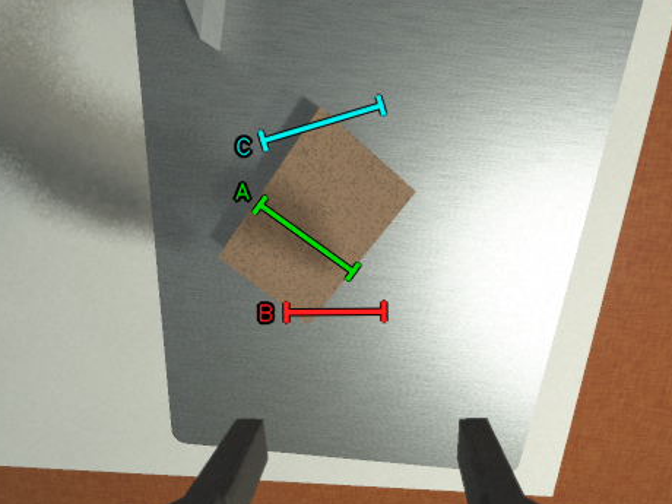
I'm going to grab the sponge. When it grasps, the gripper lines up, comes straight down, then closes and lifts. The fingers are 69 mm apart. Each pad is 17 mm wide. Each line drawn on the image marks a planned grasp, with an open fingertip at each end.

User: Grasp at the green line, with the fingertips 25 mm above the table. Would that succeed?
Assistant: No.
